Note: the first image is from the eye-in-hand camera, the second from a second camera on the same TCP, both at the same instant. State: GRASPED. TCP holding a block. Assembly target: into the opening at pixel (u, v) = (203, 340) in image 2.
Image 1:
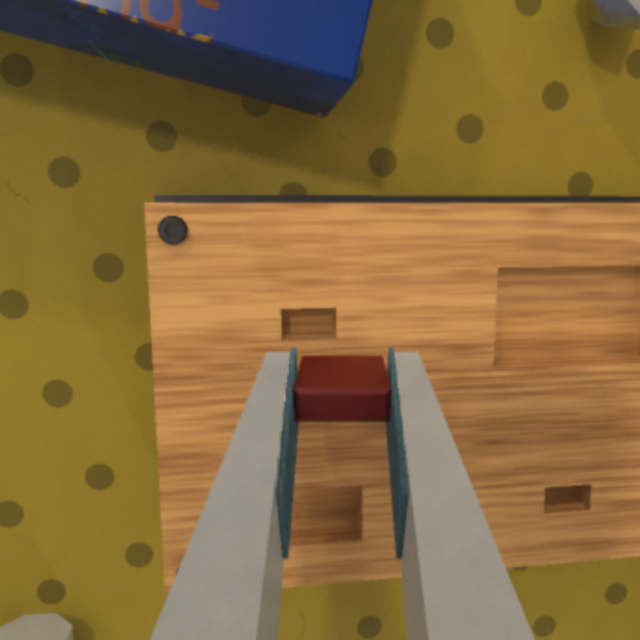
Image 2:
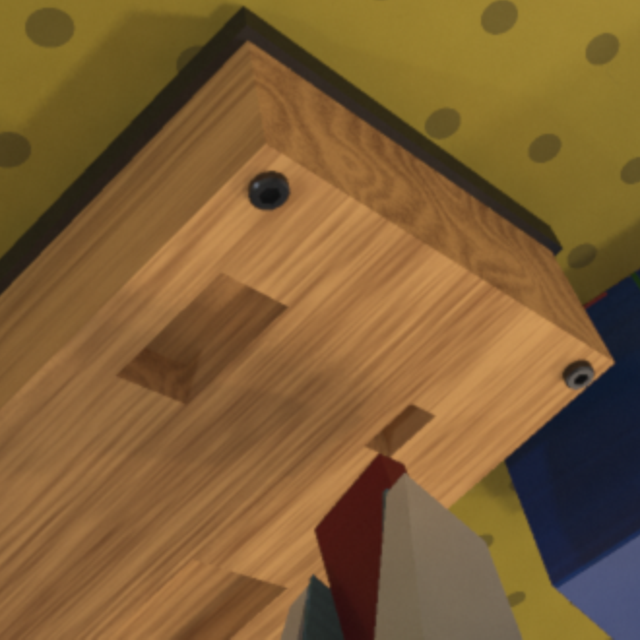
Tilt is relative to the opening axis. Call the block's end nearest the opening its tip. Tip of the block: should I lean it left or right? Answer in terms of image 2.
Right.

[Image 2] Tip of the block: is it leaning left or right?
Left.

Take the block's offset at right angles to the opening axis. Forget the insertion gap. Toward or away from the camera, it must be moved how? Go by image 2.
Toward the camera

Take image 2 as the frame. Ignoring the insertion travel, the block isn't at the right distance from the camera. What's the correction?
Bring it closer to the camera.

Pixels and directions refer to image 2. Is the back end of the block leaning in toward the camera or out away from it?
toward

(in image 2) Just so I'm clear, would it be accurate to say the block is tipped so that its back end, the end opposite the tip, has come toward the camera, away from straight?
Yes

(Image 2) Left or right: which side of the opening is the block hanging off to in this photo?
right

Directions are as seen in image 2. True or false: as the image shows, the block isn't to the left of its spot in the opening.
True

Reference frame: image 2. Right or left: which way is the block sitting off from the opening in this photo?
right
